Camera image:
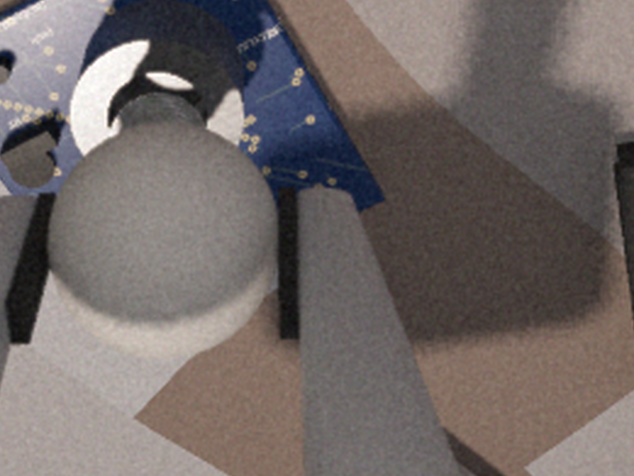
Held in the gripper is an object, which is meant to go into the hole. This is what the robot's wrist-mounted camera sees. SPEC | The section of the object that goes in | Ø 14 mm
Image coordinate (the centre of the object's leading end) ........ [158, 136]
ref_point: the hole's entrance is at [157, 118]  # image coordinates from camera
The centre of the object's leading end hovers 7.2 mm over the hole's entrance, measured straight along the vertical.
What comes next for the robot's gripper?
Swing the object's rear end 4.1 deg left and 7.9 deg farther from the camera, pivoting on its leading end. Shift the object 1.1 mm farther from the camera. Then push it straight in.
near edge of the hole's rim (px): [162, 73]
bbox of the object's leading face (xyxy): [110, 92, 205, 180]
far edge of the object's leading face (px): [153, 180]
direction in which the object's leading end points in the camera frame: [-0.13, -0.25, 0.96]
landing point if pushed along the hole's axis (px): [161, 111]
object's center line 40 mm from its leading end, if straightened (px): [136, 320]
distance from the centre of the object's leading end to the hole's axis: 1.2 mm
